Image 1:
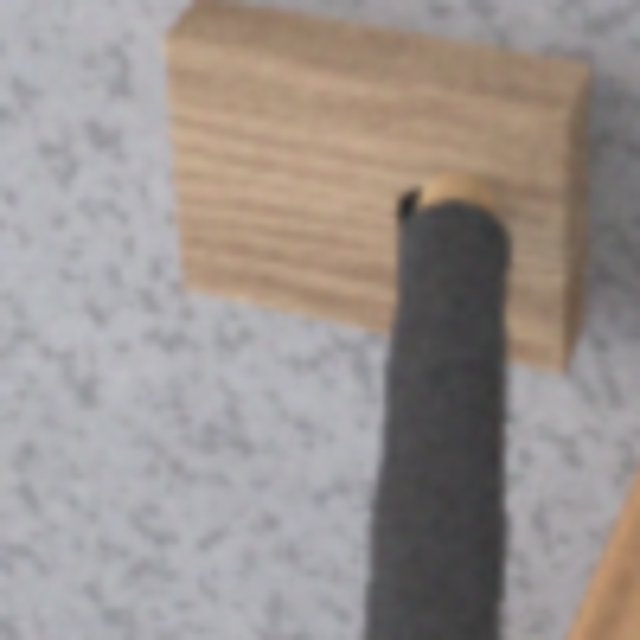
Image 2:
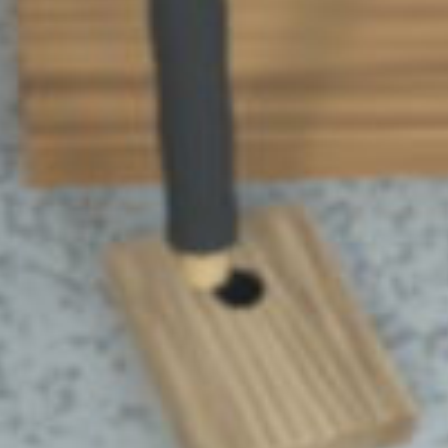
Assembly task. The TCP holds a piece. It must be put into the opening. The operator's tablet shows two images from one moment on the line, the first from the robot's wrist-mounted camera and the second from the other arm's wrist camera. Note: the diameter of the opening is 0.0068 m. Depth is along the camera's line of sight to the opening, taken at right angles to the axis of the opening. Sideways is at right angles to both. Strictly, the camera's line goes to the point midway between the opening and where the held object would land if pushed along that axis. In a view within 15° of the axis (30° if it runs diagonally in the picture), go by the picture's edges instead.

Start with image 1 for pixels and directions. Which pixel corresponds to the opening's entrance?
[433, 220]

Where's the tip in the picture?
[456, 200]

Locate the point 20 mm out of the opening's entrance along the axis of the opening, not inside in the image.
[349, 385]

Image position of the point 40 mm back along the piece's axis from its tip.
[435, 592]

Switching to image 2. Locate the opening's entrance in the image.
[238, 288]

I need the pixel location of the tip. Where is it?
[205, 274]

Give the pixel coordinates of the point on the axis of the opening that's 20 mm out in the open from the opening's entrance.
[252, 179]

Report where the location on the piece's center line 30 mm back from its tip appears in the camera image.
[191, 64]

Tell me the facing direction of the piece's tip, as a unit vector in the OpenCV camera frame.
[0.05, 0.79, 0.61]

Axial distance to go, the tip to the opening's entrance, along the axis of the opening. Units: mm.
1.1 mm

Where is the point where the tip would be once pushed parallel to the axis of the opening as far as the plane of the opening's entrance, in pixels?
[205, 280]

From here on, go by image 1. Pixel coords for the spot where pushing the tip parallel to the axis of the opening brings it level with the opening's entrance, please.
[460, 192]

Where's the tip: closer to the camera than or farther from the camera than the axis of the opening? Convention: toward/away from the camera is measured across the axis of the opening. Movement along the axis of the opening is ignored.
closer

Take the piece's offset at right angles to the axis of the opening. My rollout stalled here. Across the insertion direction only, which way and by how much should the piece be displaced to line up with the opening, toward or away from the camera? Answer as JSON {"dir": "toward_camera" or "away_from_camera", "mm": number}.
{"dir": "away_from_camera", "mm": 4.2}

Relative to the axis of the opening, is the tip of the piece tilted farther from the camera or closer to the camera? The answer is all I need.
farther

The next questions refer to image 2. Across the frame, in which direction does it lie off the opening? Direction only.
left

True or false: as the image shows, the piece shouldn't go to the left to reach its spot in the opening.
True
